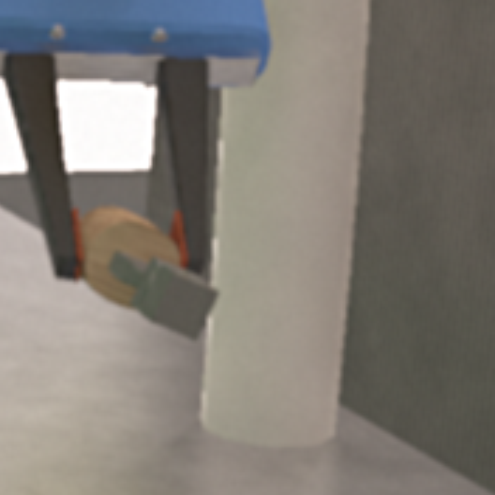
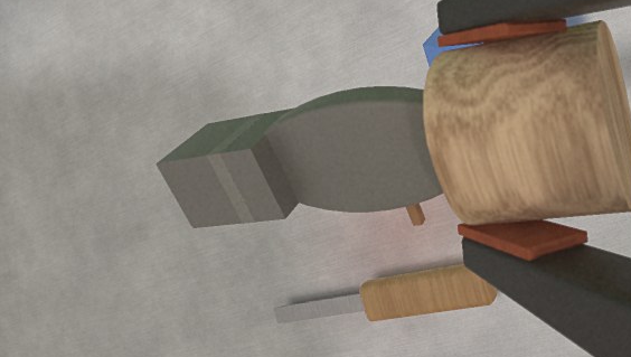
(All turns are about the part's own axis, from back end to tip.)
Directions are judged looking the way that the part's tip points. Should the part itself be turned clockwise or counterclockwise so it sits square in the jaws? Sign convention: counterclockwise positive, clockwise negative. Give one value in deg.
-22
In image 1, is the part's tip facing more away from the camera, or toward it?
Toward
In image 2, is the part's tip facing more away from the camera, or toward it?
Away
